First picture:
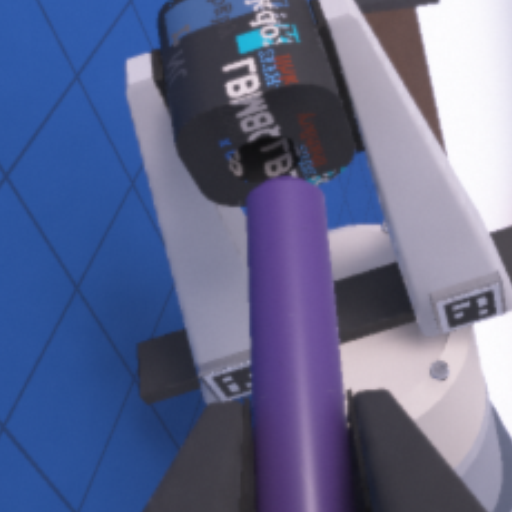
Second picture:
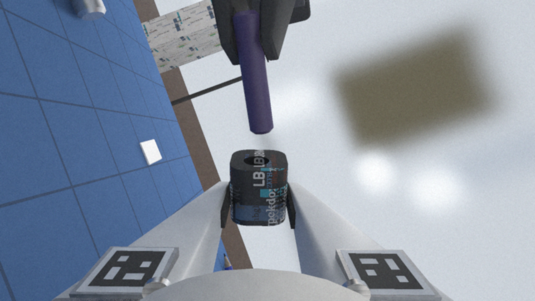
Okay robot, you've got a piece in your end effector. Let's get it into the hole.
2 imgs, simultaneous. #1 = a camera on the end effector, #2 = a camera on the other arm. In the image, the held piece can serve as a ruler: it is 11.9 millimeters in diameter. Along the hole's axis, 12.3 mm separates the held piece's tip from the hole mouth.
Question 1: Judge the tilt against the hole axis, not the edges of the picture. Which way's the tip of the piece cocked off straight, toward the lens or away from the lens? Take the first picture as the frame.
Toward
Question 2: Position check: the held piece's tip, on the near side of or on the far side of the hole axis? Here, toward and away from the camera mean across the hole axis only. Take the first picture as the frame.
Near side
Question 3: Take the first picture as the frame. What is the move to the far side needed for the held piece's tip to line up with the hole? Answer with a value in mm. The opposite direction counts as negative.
8
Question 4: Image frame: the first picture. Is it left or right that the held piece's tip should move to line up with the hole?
Left
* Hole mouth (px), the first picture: (265, 159)
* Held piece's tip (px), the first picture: (284, 191)
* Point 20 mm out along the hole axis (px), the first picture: (290, 262)
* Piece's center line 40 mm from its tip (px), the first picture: (303, 471)
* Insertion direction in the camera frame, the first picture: [-0.22, -0.75, 0.63]
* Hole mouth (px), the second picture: (256, 160)
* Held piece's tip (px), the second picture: (262, 132)
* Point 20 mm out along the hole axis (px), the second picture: (256, 120)
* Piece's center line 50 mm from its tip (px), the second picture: (247, 23)
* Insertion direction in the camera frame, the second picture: [-0.02, 0.95, 0.31]
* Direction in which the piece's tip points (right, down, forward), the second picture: [0.13, 0.94, 0.32]
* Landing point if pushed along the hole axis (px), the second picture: (261, 155)
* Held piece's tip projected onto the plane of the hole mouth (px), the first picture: (269, 129)
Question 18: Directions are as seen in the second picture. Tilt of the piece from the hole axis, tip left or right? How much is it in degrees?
Right, 9°
